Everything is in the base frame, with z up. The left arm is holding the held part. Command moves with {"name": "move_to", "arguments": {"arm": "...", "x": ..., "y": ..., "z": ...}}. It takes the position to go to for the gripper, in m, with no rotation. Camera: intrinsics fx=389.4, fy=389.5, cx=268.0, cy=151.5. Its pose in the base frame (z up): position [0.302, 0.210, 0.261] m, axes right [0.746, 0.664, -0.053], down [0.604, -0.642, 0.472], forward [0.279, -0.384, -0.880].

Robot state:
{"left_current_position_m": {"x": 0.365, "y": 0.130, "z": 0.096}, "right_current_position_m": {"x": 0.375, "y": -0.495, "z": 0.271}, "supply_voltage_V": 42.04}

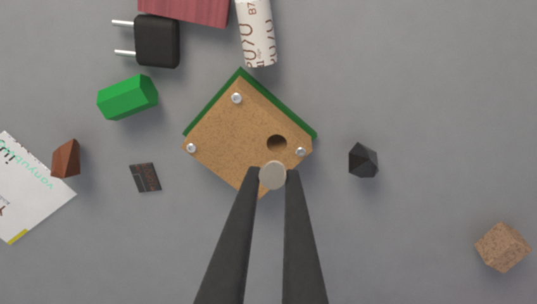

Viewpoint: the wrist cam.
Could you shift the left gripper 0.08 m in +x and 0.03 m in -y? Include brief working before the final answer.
Now at {"x": 0.365, "y": 0.130, "z": 0.096}
Move by {"x": 0.080, "y": -0.030, "z": 0.000}
x: 0.365 + 0.080 = 0.445
y: 0.130 - 0.030 = 0.100
z: 0.096 + 0.000 = 0.096
Answer: {"name": "move_to", "arguments": {"arm": "left", "x": 0.445, "y": 0.100, "z": 0.096}}

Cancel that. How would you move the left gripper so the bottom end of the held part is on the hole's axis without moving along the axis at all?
{"name": "move_to", "arguments": {"arm": "left", "x": 0.368, "y": 0.126, "z": 0.096}}
